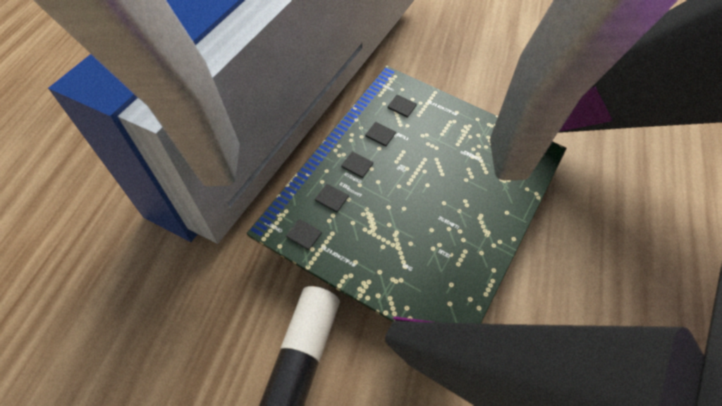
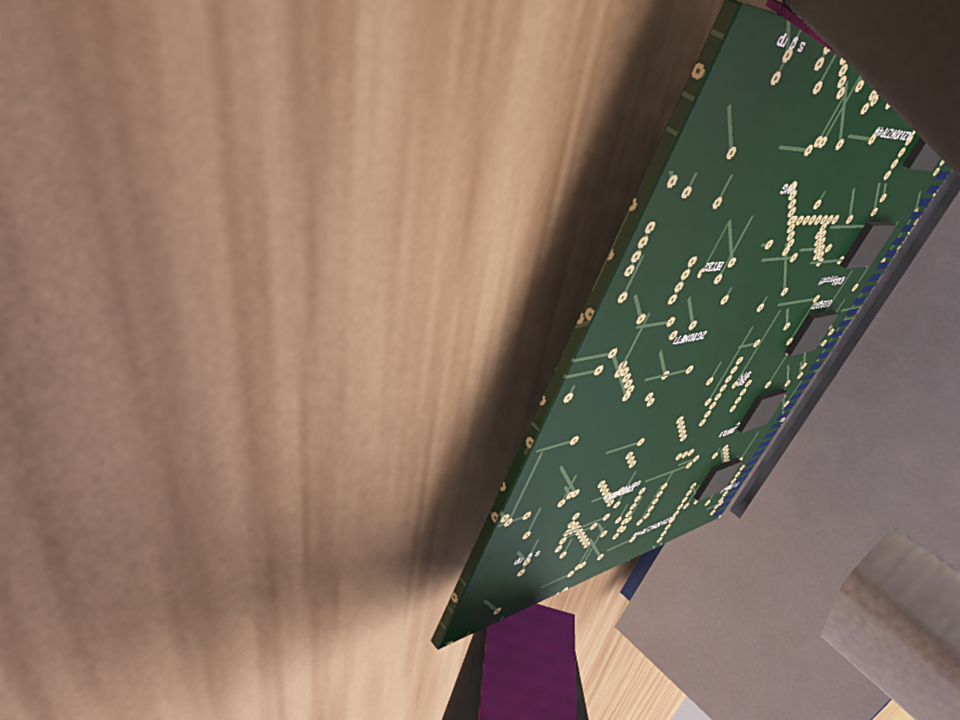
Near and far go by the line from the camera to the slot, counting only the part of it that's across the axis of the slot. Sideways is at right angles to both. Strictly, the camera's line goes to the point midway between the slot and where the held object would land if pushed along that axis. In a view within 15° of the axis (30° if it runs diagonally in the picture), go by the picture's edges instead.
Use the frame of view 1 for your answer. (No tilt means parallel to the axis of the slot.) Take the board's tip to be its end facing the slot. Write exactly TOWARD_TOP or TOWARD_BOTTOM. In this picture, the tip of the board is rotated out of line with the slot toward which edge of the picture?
TOWARD_TOP
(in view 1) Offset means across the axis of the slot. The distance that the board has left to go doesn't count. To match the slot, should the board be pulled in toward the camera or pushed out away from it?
Pushed out
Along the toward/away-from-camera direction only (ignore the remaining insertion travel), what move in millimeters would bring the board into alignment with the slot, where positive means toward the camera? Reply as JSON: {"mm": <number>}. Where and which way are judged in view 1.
{"mm": -3.5}
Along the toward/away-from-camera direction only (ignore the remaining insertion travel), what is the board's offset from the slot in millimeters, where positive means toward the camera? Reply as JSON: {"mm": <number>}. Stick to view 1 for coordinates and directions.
{"mm": 3.5}
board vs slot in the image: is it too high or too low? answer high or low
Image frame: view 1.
low
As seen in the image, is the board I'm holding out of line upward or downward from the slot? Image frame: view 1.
downward
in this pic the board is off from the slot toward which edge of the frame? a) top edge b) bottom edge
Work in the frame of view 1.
b
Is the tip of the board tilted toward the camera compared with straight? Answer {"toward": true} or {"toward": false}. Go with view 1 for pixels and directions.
{"toward": true}
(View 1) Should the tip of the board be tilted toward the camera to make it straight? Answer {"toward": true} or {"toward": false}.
{"toward": false}
